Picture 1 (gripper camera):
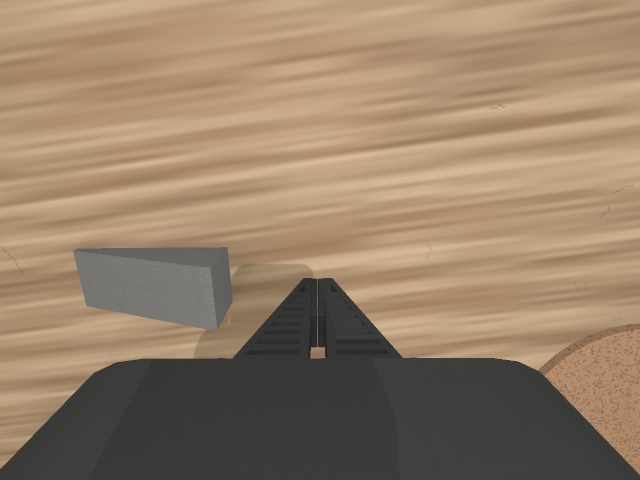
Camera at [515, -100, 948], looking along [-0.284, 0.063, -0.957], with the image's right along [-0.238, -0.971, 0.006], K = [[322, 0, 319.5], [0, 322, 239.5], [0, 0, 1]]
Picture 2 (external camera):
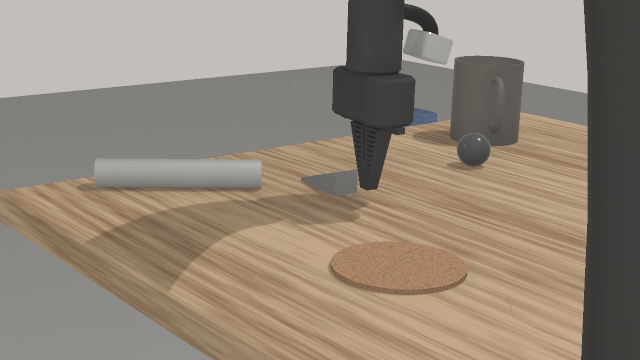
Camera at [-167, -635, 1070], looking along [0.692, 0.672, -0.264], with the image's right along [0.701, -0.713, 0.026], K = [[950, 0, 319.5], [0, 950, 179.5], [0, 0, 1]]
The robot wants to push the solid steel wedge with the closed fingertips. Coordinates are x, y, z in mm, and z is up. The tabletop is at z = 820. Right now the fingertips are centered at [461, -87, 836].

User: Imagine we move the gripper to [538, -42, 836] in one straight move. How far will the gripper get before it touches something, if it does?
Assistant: All the way

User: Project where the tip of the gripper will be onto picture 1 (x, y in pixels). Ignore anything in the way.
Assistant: [124, 114]

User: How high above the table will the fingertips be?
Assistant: 16 mm

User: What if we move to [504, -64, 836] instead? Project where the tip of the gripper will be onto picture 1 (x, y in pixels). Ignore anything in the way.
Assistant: [223, 198]

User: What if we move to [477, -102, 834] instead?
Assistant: [347, 242]

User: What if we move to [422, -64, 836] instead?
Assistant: [286, 385]

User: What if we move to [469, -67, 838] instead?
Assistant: [259, 289]
